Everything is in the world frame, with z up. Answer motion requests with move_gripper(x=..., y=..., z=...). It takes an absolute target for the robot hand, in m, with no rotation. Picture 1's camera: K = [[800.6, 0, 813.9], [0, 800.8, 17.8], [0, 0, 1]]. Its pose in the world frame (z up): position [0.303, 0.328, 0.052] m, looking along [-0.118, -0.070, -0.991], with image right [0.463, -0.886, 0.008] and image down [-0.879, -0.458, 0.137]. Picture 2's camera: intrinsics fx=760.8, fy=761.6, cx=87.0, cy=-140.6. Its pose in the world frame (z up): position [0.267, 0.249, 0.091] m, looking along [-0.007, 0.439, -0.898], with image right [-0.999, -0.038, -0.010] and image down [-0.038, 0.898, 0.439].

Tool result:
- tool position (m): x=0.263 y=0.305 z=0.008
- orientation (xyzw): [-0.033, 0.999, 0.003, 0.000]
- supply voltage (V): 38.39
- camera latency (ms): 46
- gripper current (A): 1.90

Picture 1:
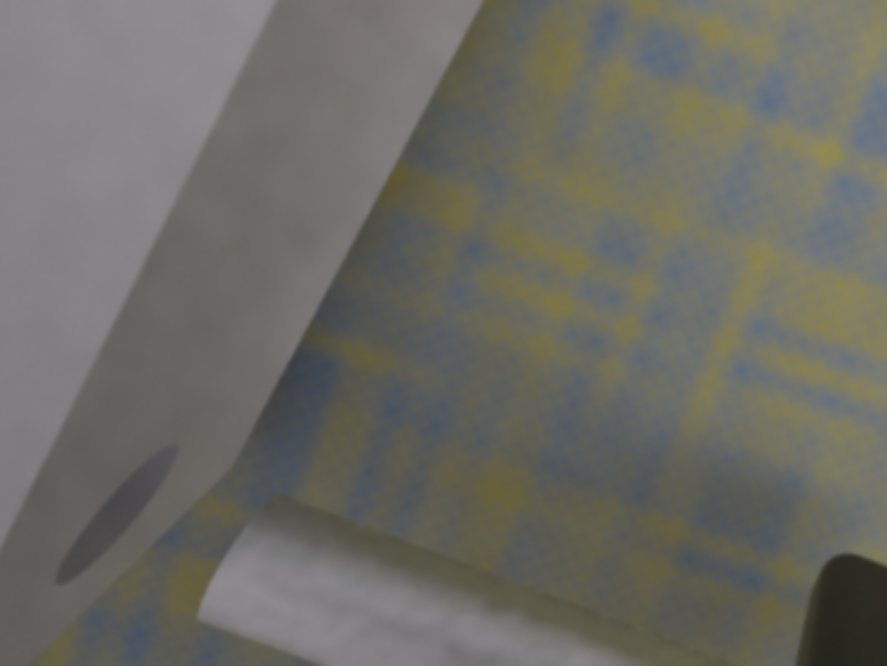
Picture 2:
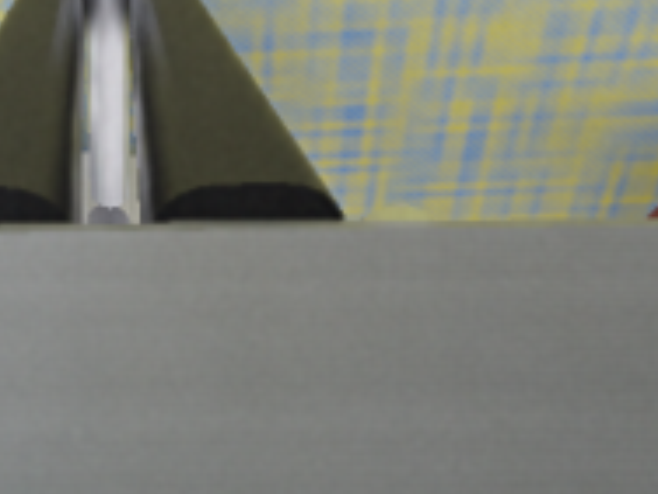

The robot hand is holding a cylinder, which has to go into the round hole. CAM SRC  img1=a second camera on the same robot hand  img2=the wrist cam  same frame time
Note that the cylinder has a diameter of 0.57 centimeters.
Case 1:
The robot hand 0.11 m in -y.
move_gripper(x=0.263, y=0.195, z=0.008)
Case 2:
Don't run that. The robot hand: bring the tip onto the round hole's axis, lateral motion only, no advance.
move_gripper(x=0.263, y=0.305, z=0.008)
